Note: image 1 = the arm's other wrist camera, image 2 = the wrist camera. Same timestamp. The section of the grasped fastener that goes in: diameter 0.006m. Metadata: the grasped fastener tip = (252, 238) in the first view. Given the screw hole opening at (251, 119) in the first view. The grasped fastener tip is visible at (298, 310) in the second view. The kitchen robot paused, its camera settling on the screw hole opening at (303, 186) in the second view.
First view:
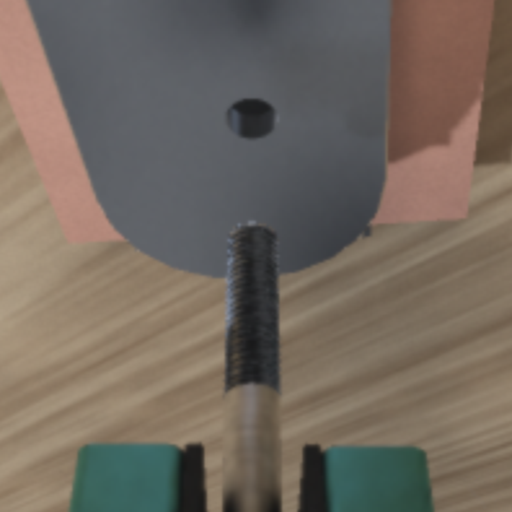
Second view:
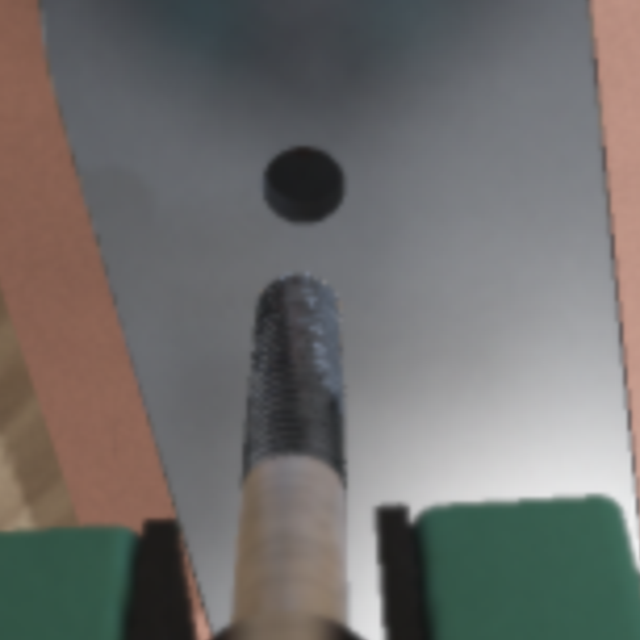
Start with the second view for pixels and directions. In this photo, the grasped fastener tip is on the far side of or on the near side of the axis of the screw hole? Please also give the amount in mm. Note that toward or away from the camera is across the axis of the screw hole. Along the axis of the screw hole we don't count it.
Far side, 0.2 mm
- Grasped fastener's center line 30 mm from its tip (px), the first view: (252, 470)
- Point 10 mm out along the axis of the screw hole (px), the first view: (251, 174)
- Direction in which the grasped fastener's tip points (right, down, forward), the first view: [-0.02, -0.83, 0.55]
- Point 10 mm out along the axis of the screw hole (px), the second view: (303, 240)
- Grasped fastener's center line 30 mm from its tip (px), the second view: (290, 593)
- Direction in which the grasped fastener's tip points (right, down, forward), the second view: [0.02, -0.51, 0.86]
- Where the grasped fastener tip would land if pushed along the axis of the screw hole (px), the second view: (300, 188)
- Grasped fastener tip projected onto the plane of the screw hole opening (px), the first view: (253, 118)
